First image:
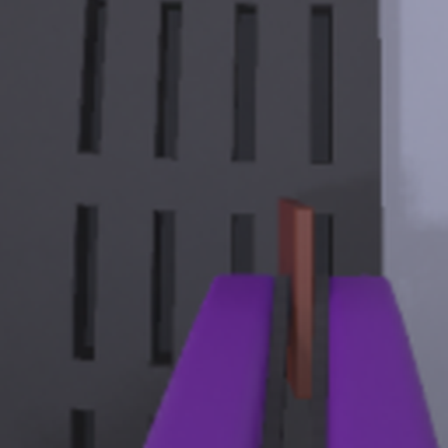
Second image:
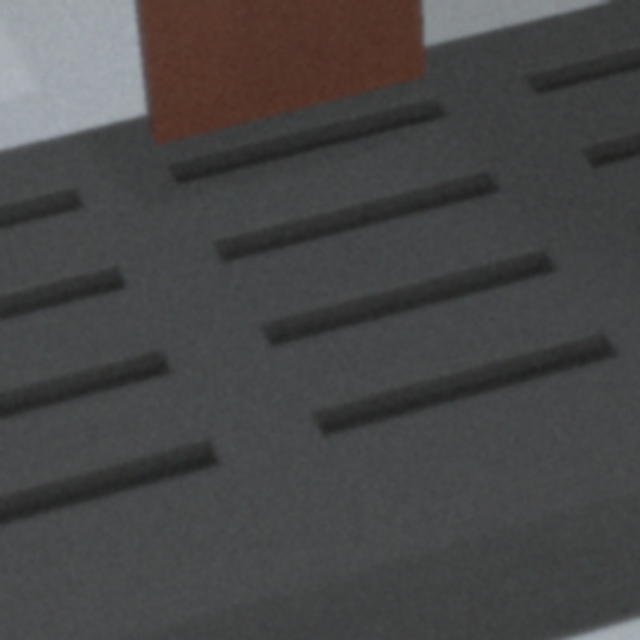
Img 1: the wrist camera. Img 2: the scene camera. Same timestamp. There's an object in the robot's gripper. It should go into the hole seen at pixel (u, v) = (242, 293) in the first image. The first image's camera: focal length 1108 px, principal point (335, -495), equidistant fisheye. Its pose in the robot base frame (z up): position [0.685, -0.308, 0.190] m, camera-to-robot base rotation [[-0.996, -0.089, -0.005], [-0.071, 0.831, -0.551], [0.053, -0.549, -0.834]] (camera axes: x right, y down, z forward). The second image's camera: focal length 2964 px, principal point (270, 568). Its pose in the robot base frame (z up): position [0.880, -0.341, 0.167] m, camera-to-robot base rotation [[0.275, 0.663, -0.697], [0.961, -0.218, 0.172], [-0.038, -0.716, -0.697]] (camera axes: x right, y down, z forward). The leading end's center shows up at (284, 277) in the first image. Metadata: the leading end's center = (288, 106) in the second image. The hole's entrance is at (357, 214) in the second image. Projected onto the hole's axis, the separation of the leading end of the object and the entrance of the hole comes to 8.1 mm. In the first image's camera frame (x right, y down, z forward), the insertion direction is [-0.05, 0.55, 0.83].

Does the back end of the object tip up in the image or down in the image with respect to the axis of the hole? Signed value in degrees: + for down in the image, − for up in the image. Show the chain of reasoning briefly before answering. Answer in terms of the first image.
Leading end at (284, 277)
30 mm back along its center line: (303, 302)
If it were straight, that would be at (287, 304)
The difference has a component of 2.0 px up in the image
At about 7.87 px/mm, that's 2.0 / 7.87 = 0.3 mm
Its back end leans asin(0.3 / 30) = 1° that way, so its leading end points down in the image
So: -1
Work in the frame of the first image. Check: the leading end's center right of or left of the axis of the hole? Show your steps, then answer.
Leading end at (284, 277), hole at (242, 293)
Gap along the axis ≈ 8.1 mm
Pushed straight in, it lands at (284, 271)
Its miss has a component of 41.3 px right
Scale that way ≈ 6.79 px/mm
Offset = 41.3 / 6.79 = 6.1 mm
So: right
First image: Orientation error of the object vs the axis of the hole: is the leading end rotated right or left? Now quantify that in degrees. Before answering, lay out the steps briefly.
Leading end at (284, 277)
30 mm back along its center line: (303, 302)
If it were straight, that would be at (287, 304)
The difference has a component of 15.9 px right
At about 8.67 px/mm, that's 15.9 / 8.67 = 1.8 mm
Its back end leans asin(1.8 / 30) = 3° that way, so its leading end points left
So: left, 3°
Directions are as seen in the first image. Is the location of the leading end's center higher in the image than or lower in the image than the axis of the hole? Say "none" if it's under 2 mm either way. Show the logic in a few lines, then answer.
Leading end at (284, 277), hole at (242, 293)
Gap along the axis ≈ 8.1 mm
Pushed straight in, it lands at (284, 271)
Its miss has a component of 22.7 px up in the image
Scale that way ≈ 6.2 px/mm
Offset = 22.7 / 6.2 = 3.7 mm
So: higher
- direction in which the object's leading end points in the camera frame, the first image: [-0.11, 0.55, 0.83]
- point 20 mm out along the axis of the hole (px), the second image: (353, 13)
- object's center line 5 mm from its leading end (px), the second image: (284, 54)
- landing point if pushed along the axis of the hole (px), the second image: (291, 184)
